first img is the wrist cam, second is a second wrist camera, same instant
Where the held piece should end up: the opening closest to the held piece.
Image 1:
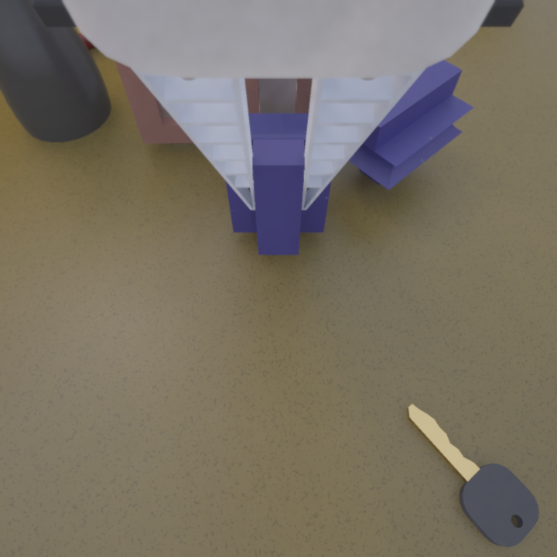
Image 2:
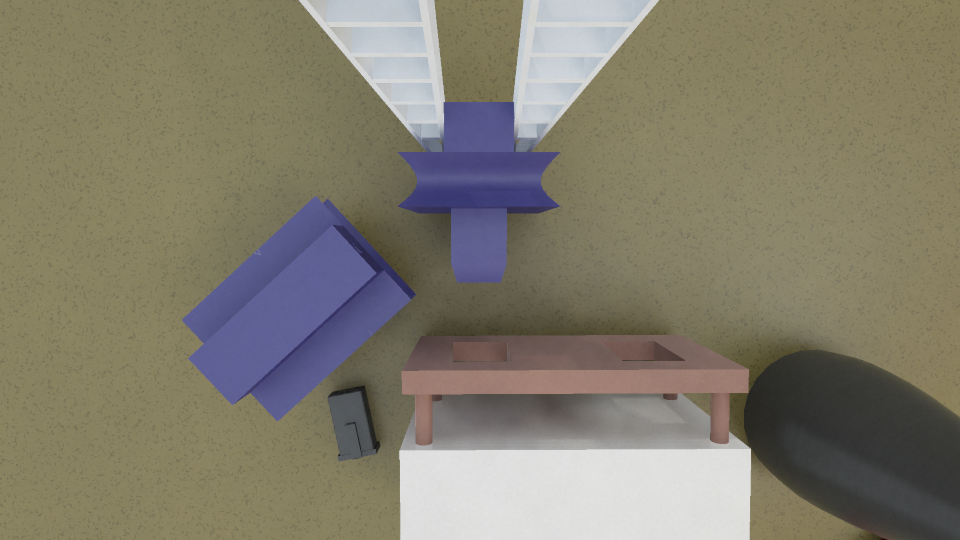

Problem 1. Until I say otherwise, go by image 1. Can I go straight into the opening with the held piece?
No. Move the held piece 0.9 mm to the near side. Then push it straight in.
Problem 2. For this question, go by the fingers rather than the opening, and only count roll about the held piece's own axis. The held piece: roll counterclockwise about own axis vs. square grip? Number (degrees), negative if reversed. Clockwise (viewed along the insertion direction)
0
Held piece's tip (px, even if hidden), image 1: [278, 133]
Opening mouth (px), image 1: [277, 100]
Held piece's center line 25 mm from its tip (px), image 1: [278, 172]
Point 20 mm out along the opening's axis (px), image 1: [277, 127]
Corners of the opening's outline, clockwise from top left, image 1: [257, 71], [297, 71], [295, 124], [260, 125]
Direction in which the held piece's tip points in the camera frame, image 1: [0.00, -0.86, 0.51]
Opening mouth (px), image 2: [480, 351]
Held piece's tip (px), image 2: [478, 279]
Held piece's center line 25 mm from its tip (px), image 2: [478, 201]
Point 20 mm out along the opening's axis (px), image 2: [479, 289]
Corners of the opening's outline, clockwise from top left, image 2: [453, 342], [506, 341], [512, 361], [448, 361]
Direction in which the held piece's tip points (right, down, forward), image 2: [0.00, 1.00, 0.05]
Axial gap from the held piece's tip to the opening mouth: 23.1 mm
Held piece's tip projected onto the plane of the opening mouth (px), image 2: [479, 350]
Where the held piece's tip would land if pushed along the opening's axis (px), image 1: [278, 101]
